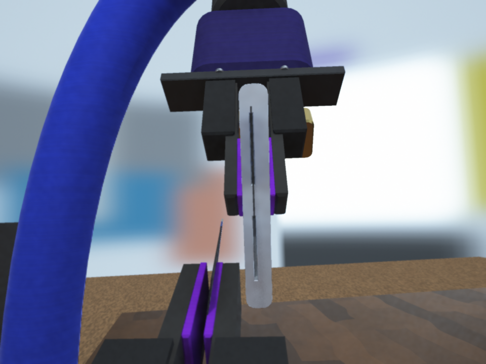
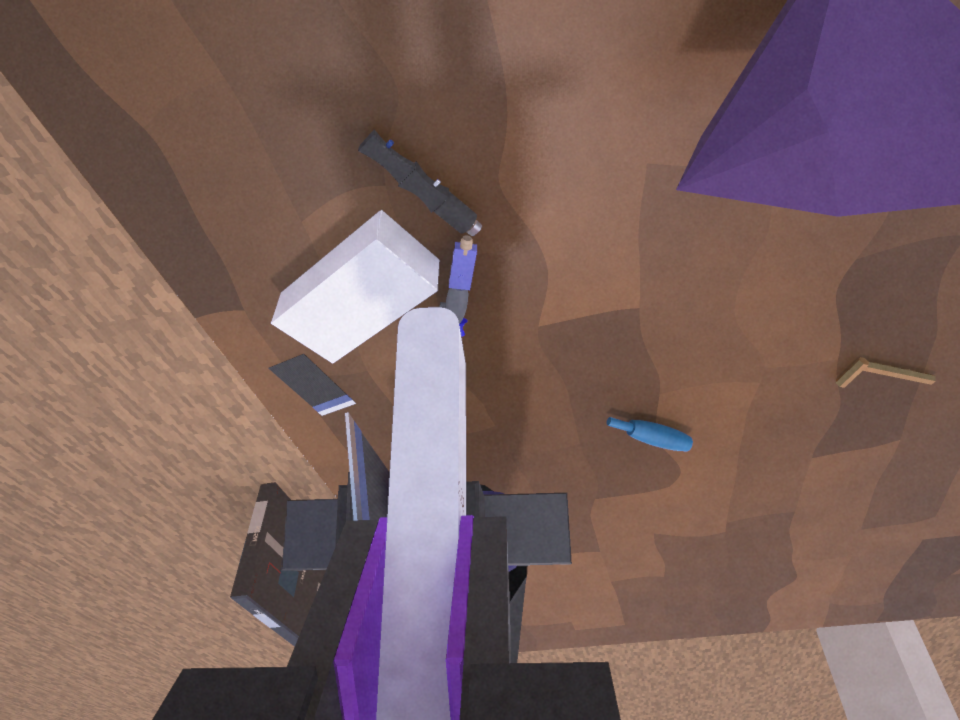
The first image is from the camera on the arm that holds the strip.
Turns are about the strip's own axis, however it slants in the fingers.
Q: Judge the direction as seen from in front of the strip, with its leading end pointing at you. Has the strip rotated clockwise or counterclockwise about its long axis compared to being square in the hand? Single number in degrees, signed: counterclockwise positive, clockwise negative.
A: +9

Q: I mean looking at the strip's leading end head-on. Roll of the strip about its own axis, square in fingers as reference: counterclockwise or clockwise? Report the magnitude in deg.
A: counterclockwise, 9°

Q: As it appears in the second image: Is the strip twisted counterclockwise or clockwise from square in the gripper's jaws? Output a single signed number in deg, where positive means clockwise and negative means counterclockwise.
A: -9

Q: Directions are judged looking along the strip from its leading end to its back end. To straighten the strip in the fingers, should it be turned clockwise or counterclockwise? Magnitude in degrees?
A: clockwise, 9°
